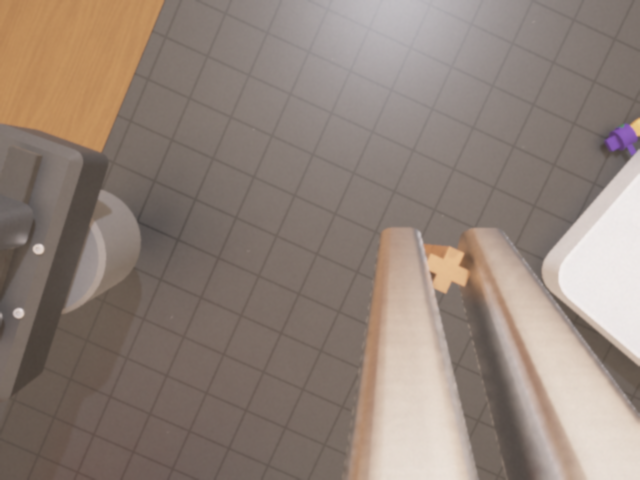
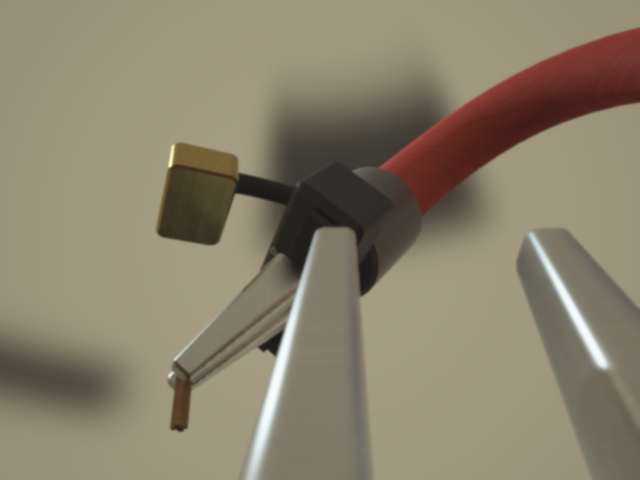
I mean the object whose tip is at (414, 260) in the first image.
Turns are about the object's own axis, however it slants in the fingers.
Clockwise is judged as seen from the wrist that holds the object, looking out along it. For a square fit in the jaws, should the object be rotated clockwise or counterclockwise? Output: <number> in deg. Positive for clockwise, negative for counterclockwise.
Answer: -24
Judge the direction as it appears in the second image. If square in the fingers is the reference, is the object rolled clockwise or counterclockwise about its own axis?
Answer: Counterclockwise
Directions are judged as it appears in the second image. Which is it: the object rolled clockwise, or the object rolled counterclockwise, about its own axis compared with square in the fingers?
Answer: Counterclockwise
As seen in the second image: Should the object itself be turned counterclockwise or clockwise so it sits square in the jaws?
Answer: Clockwise
